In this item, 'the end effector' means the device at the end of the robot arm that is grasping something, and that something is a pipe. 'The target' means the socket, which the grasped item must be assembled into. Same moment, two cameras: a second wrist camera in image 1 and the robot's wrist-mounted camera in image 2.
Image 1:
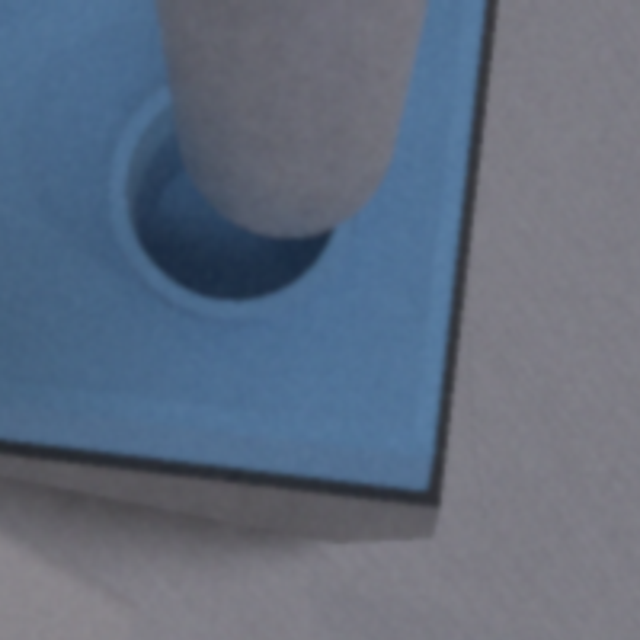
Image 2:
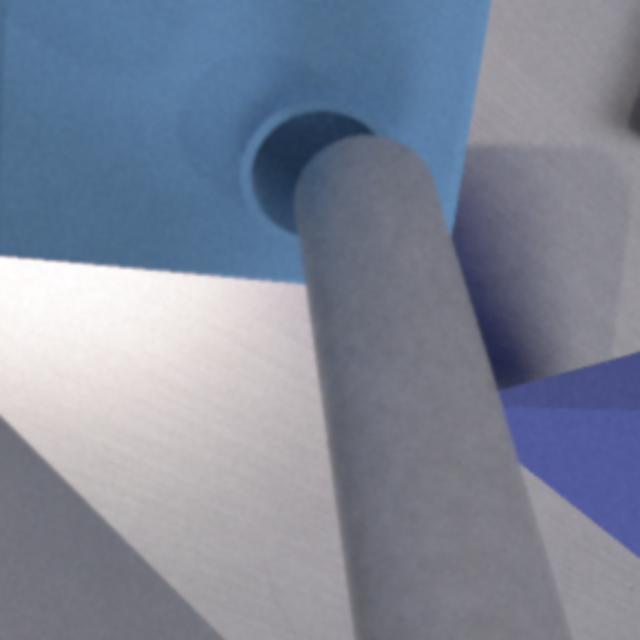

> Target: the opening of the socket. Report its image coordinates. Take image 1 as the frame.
x=233, y=192
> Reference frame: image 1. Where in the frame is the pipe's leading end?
x=286, y=125
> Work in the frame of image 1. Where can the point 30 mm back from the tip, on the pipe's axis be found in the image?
x=289, y=15
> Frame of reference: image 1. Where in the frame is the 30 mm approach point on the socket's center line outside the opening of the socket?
x=209, y=76
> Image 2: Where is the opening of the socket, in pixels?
x=321, y=176
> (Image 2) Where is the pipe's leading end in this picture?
x=364, y=199
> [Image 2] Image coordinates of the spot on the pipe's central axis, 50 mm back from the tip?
x=421, y=455
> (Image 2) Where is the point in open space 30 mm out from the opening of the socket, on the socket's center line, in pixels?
x=332, y=288
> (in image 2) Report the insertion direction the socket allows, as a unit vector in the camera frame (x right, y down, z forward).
[-0.04, -0.45, 0.89]
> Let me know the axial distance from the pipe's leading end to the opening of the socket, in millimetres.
11.6 mm
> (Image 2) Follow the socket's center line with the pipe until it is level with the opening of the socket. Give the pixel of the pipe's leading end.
x=358, y=160
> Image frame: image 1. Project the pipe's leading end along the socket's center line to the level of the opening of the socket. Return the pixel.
x=291, y=167
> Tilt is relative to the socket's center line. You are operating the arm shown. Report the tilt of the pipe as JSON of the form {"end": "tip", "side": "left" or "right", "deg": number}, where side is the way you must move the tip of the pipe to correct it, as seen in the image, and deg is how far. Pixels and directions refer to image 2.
{"end": "tip", "side": "right", "deg": 2}
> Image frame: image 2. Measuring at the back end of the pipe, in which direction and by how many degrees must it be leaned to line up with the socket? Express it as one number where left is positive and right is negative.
+2°
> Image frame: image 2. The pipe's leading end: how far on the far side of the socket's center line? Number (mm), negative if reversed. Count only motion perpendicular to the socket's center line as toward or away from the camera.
-1.5
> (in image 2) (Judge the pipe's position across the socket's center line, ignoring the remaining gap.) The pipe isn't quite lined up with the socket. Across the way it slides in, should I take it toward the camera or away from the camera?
away
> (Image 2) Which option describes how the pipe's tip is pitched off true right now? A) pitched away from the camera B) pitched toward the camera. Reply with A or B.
B
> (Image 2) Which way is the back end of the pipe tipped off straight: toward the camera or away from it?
The back end is tipped away from the camera.
